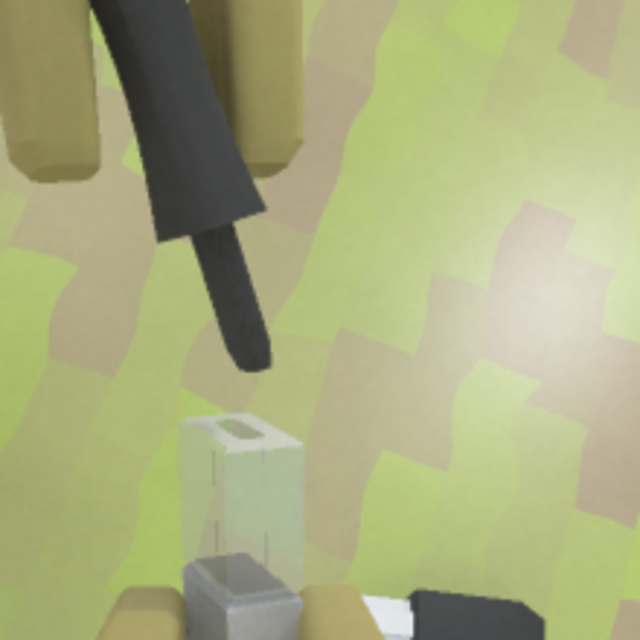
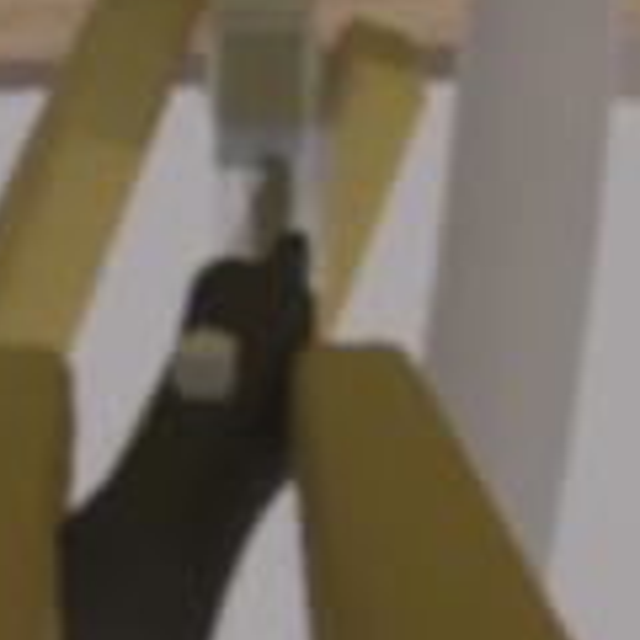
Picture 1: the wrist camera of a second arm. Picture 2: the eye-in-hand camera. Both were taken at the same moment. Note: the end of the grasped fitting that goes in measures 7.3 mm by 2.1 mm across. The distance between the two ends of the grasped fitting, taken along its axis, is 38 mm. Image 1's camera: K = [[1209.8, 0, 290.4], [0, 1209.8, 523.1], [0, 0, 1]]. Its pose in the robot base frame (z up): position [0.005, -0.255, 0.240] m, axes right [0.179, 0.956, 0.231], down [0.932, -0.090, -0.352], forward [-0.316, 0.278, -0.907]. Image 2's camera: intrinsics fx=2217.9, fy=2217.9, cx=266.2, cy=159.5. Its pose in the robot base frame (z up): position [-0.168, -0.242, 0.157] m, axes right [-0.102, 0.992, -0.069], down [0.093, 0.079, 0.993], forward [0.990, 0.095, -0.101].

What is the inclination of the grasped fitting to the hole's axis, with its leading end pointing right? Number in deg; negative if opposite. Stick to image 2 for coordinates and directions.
14
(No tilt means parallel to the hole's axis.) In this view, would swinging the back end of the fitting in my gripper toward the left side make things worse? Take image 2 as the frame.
Yes
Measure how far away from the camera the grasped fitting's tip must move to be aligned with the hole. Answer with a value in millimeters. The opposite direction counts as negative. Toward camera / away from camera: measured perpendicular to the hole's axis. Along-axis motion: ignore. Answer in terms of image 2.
-1
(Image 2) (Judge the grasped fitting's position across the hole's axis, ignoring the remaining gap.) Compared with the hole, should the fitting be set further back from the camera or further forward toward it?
Further forward
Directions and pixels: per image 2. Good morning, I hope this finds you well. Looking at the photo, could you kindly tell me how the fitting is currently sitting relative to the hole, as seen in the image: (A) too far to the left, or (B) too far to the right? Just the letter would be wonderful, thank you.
B
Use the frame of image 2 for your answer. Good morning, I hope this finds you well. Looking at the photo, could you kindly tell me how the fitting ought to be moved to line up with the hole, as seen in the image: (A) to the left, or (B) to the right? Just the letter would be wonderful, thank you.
A
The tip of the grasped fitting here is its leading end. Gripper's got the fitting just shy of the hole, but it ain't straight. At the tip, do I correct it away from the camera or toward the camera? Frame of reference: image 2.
Toward
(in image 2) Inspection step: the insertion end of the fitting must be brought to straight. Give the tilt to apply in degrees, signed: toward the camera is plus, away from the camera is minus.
10°
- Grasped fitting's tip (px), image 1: (255, 368)
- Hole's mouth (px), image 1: (238, 428)
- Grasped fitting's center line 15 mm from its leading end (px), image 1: (199, 194)
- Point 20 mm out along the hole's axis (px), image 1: (235, 188)
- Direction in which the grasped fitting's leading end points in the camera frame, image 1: [0.29, 0.92, 0.26]
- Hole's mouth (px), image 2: (270, 212)
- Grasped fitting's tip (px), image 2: (298, 270)
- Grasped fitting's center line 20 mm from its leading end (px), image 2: (215, 444)
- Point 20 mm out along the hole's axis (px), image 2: (286, 424)
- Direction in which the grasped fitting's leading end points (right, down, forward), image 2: [0.22, -0.39, 0.89]
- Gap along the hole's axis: 5 mm
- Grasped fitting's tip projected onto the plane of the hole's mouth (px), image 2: (293, 220)
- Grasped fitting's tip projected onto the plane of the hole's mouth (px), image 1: (255, 428)
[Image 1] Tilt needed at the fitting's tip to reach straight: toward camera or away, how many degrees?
Away, 2°
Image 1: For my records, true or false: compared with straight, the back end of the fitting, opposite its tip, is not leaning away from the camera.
False
